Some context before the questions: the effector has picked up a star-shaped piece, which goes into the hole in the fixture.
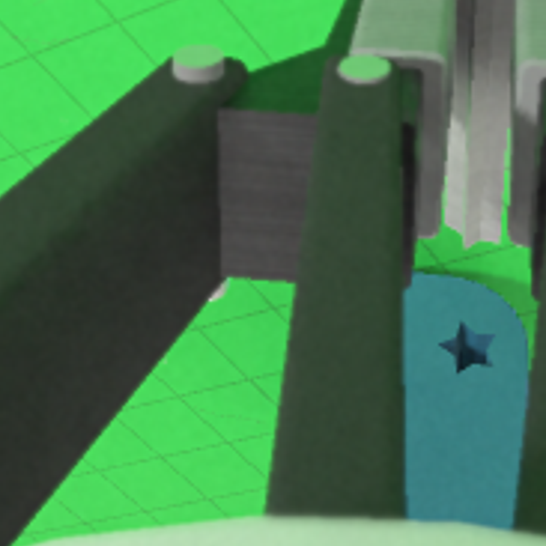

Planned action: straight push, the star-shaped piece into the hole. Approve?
Yes. It's lined up and straight, so guide it straight in.
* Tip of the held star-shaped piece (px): [475, 226]
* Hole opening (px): [469, 347]
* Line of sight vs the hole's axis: 33 degrees
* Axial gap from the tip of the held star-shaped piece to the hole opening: 28.0 mm
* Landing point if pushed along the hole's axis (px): [469, 347]
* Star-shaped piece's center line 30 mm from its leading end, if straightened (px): [483, 68]
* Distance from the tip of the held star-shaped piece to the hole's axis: 0.0 mm
